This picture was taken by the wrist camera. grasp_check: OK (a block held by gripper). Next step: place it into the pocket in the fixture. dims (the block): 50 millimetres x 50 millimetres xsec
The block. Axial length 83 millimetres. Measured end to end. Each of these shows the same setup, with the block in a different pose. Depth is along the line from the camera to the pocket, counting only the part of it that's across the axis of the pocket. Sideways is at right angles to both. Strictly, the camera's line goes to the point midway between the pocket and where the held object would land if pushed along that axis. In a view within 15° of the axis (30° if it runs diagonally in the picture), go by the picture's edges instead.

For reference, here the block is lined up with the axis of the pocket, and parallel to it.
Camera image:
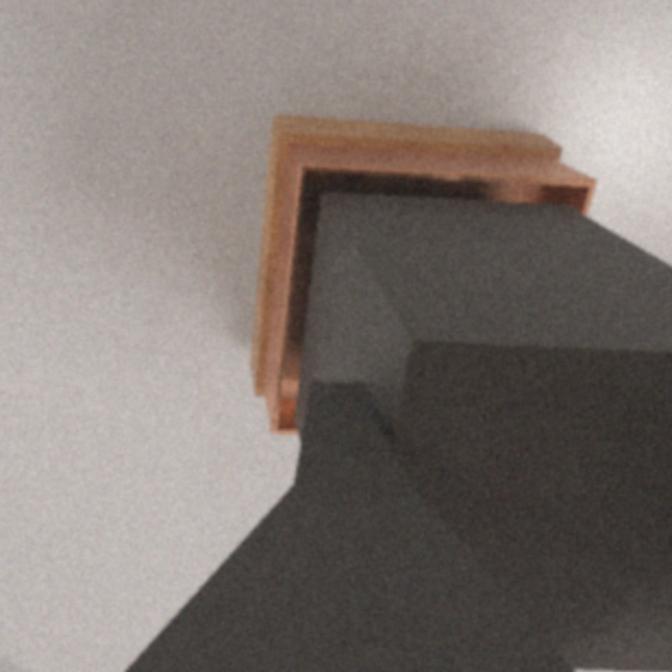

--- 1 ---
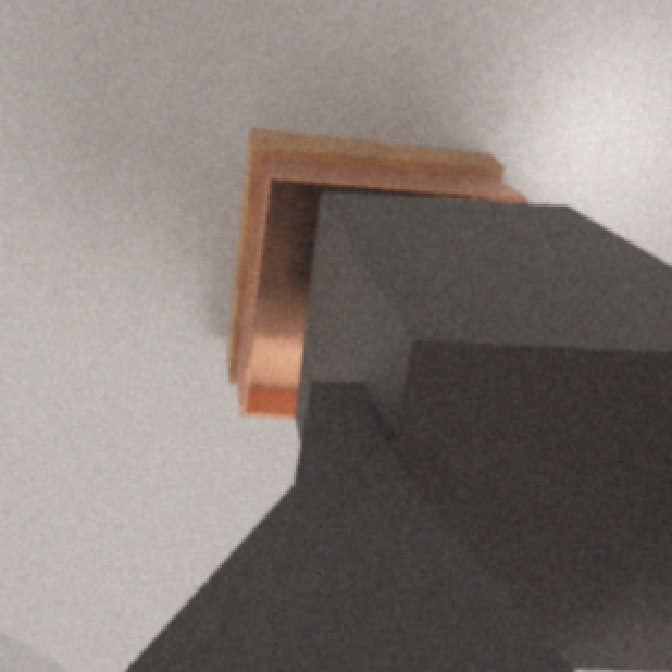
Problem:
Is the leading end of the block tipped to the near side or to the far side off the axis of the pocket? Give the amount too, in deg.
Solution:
0°
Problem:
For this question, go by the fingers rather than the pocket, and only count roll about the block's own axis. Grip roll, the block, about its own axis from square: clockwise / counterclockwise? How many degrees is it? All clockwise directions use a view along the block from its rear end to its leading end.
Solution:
0°
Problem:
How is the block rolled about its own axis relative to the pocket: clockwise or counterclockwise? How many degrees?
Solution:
Counterclockwise, 2°
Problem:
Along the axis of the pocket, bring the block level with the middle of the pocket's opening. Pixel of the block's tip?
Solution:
(399, 286)
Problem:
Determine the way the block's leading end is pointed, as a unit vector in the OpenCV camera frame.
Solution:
[0.00, -0.53, 0.85]

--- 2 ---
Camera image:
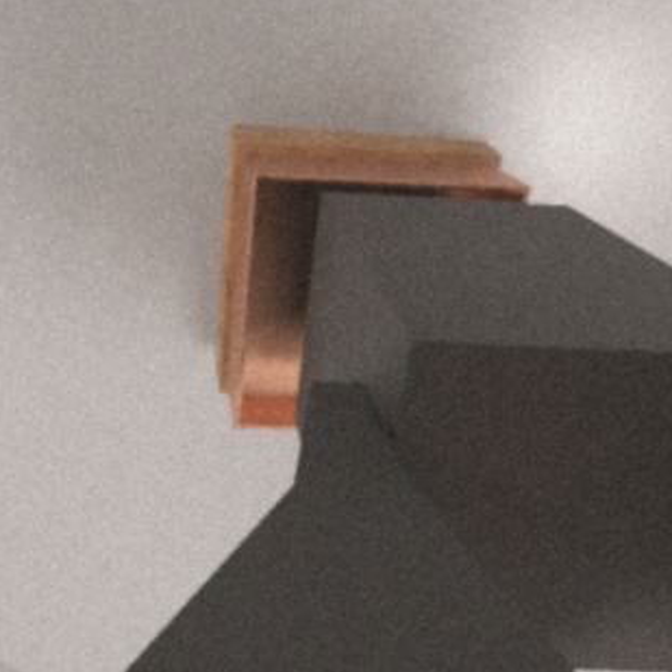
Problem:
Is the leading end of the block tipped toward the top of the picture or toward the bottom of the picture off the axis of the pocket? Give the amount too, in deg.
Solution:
0°
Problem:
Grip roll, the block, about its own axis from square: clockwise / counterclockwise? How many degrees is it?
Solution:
0°
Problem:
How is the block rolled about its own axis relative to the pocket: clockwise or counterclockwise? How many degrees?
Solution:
0°
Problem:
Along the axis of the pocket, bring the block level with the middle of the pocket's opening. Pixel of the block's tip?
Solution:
(408, 301)
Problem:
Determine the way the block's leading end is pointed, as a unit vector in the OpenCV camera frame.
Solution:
[0.00, -0.53, 0.85]

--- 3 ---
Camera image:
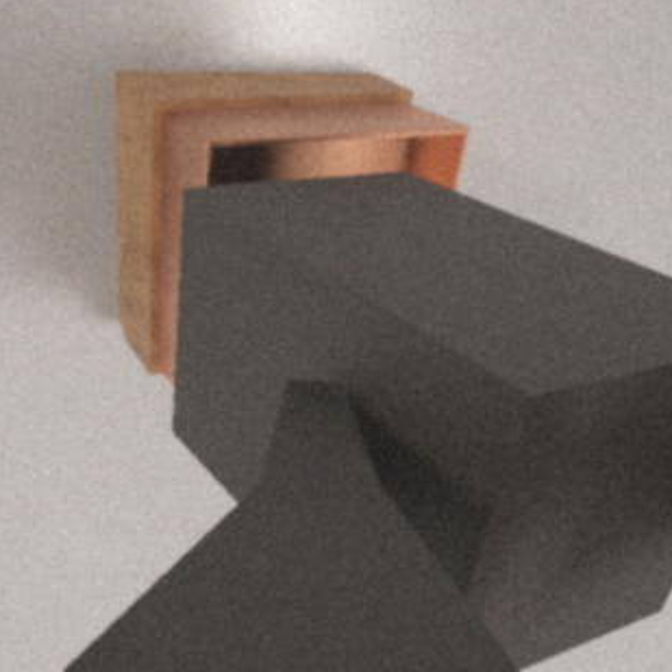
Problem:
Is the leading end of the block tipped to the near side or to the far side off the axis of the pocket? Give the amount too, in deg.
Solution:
Near side, 5°
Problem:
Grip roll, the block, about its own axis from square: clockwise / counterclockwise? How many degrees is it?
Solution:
Clockwise, 1°
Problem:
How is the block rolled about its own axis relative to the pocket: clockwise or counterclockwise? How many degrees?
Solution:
Clockwise, 1°
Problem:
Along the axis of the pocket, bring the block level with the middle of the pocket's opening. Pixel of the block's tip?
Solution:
(266, 287)
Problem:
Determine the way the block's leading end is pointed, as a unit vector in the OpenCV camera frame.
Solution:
[-0.46, -0.54, 0.71]

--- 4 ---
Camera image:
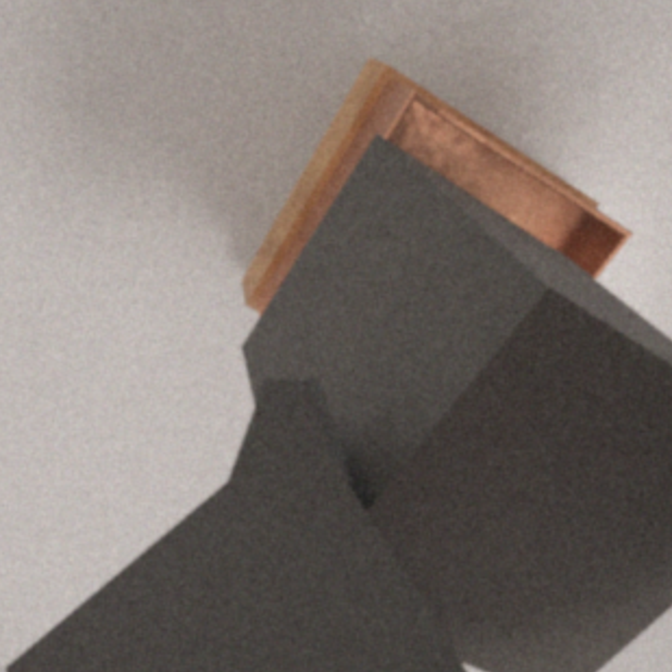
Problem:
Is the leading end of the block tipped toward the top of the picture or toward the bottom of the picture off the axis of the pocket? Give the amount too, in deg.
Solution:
Up, 3°
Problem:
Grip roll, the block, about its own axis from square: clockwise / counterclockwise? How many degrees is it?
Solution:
Clockwise, 27°
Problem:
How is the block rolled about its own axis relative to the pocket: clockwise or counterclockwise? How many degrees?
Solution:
Clockwise, 1°
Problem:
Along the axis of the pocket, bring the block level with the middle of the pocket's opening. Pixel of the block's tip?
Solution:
(388, 284)
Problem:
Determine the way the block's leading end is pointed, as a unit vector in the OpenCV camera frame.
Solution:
[-0.05, -0.57, 0.82]

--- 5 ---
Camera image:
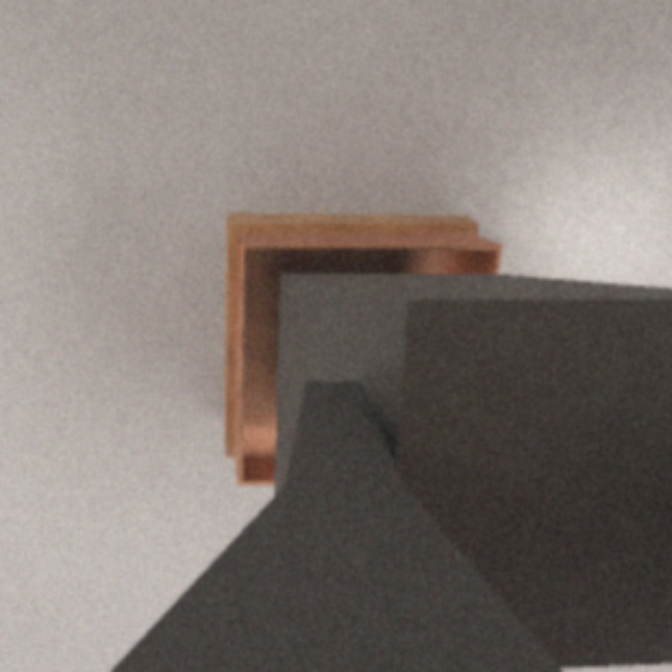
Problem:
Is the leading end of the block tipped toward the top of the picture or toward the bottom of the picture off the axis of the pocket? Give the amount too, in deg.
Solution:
Down, 7°
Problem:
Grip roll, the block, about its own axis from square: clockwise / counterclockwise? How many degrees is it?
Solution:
Counterclockwise, 3°
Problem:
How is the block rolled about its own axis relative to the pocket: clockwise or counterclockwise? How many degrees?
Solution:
0°
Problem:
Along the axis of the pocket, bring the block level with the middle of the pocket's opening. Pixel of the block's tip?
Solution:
(372, 370)
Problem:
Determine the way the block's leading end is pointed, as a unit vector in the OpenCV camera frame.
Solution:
[-0.09, -0.30, 0.95]

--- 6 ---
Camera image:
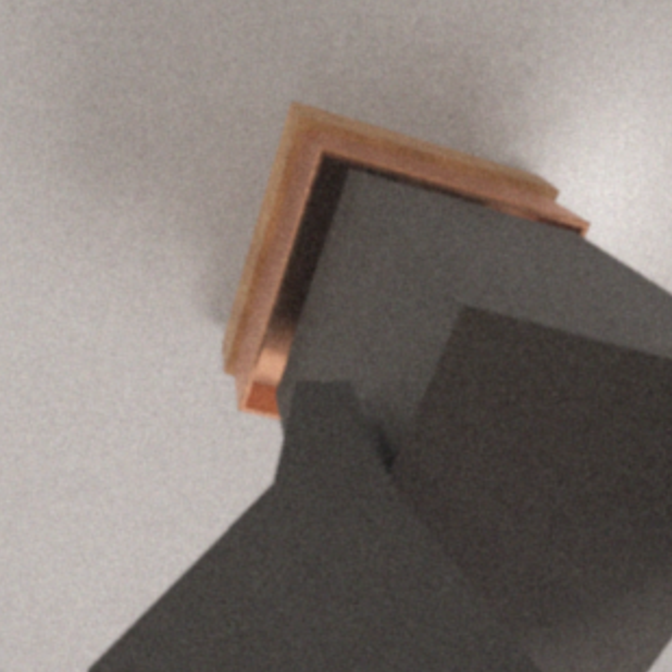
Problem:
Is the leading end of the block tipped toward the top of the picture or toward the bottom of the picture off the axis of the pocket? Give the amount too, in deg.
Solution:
0°
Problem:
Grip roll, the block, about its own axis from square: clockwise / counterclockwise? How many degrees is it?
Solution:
Clockwise, 12°
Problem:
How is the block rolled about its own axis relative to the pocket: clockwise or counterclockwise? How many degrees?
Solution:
0°
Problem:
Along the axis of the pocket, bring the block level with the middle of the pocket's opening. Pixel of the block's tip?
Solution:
(415, 313)
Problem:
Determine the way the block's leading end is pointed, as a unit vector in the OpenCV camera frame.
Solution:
[0.00, -0.53, 0.85]
